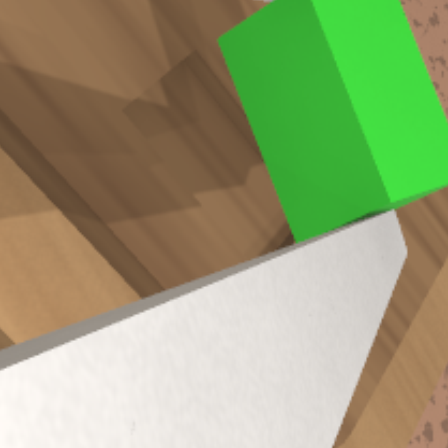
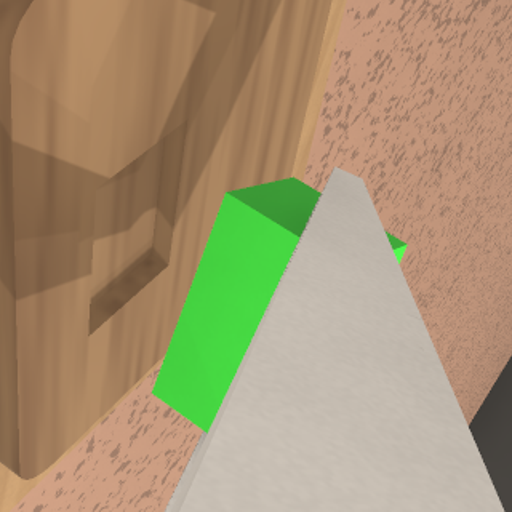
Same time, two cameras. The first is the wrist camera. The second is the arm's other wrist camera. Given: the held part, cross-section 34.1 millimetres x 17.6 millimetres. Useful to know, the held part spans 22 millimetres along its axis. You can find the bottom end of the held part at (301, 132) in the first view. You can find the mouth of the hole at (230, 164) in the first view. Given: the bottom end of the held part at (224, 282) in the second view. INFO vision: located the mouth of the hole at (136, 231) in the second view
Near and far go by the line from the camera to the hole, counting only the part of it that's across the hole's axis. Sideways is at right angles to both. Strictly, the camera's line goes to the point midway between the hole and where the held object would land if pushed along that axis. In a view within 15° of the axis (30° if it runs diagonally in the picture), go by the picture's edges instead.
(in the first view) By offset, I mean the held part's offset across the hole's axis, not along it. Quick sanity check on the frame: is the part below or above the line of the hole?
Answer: Above

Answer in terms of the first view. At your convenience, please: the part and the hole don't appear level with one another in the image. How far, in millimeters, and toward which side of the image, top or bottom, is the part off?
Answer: Toward the top, 0.8 mm

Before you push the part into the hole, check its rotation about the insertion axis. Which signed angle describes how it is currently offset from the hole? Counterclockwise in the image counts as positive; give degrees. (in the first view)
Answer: -27°

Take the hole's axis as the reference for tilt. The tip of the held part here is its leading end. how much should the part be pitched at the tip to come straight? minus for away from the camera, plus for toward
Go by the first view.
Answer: +6°

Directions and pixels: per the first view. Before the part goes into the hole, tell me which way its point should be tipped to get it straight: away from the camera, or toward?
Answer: Toward

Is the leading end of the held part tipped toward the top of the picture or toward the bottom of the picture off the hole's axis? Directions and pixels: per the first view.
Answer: Down

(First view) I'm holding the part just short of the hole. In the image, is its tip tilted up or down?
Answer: Down

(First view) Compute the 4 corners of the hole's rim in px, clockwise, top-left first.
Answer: (121, 110), (195, 49), (319, 209), (265, 280)

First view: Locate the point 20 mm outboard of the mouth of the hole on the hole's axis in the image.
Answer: (317, 131)

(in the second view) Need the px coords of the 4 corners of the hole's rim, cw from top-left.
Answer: (96, 189), (187, 119), (168, 265), (88, 336)

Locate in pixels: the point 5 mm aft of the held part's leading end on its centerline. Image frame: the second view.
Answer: (249, 299)

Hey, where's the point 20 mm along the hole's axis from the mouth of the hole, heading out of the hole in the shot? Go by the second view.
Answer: (239, 301)

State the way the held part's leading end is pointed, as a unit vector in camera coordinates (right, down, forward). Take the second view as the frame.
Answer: [-0.83, -0.45, 0.34]

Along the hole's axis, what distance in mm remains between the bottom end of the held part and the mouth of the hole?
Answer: 16.4 mm

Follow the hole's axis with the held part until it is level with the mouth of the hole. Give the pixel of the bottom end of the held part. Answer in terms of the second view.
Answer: (140, 225)

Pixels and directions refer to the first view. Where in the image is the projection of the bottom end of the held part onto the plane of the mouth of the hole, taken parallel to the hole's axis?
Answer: (230, 159)
